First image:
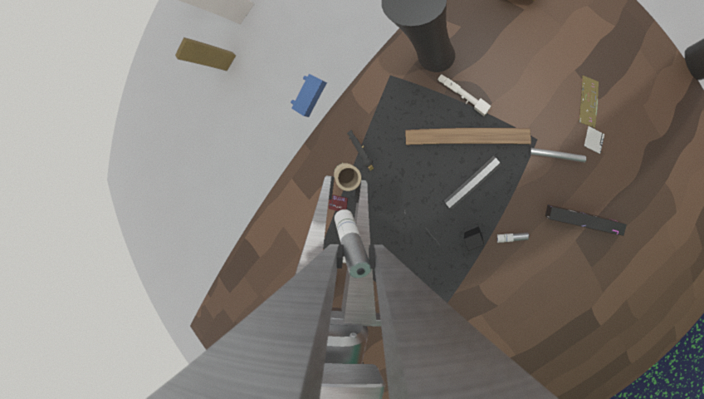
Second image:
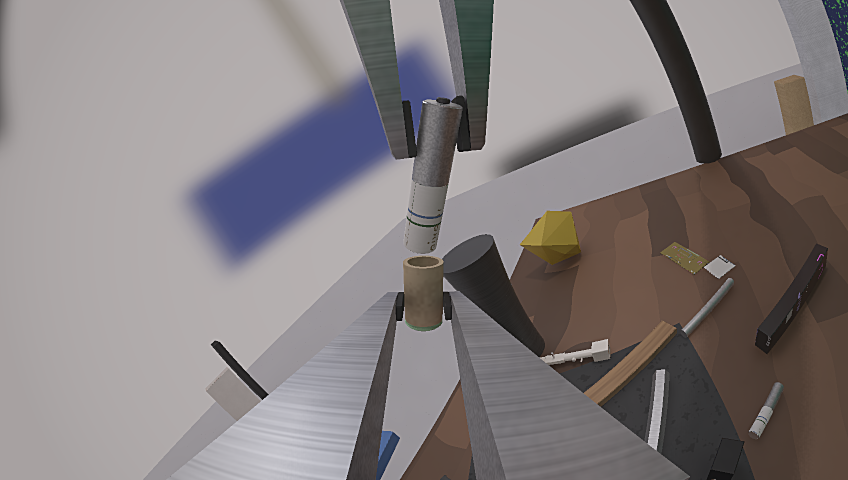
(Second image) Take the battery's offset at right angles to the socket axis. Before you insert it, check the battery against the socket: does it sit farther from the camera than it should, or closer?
Closer
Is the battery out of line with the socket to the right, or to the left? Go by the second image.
left
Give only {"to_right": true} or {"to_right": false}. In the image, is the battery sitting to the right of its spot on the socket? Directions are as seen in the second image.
{"to_right": false}
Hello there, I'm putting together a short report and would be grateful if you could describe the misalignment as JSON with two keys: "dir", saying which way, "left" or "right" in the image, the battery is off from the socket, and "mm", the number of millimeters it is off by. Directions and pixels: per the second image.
{"dir": "left", "mm": 1.1}
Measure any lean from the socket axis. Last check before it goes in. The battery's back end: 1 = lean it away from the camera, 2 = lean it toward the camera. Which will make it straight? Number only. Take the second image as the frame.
1
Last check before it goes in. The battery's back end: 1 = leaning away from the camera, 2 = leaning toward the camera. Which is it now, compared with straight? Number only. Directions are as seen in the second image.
2
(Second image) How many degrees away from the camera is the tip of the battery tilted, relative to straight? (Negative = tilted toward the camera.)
18°
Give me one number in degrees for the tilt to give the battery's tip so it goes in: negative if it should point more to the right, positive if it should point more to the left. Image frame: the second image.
-8°
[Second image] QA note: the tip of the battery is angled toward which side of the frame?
Left
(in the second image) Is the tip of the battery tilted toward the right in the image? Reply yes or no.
no
